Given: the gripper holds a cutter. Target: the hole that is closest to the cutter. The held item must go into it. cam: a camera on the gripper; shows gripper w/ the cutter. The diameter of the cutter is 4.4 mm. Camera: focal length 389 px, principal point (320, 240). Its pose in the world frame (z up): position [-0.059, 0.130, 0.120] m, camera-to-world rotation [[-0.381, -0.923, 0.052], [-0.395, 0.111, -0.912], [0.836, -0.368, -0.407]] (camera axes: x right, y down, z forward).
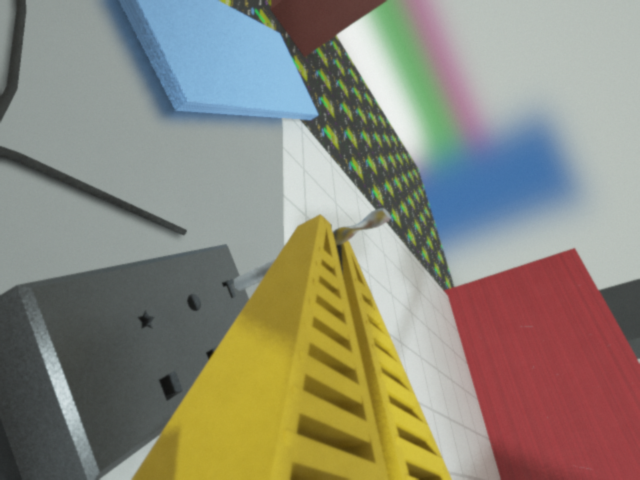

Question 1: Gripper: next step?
Swing the cutter's rear end 2° away from the viewer, pivoting on its leading end. Move the cutter 2.9 mm toward the viewer. Then slide it straight in.
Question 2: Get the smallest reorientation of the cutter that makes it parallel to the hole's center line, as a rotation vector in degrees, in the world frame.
[2, -2, 0]
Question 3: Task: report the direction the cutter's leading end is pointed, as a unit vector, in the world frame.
[-0.03, -0.04, -1.00]
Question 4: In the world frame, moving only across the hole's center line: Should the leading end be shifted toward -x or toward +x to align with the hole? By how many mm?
+x, 0.2 mm
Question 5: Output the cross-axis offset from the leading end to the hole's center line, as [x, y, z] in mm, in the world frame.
[0.2, 2.9, 0.0]
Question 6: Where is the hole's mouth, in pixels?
(194, 302)
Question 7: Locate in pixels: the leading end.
(237, 284)
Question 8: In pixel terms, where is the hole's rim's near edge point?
(188, 305)
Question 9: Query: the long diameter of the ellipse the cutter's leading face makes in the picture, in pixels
11 px
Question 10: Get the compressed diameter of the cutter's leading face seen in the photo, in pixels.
7 px
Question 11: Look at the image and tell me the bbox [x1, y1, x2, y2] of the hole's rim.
[187, 293, 201, 311]
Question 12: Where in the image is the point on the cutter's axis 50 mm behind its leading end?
(375, 218)
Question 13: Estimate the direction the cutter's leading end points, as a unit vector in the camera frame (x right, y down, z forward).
[-0.81, 0.39, 0.44]
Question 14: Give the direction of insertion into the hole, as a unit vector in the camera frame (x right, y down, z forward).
[-0.84, 0.37, 0.41]
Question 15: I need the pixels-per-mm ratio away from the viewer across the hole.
2.3
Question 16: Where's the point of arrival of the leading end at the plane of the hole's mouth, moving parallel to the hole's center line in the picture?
(200, 300)
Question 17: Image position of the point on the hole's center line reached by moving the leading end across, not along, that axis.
(232, 286)
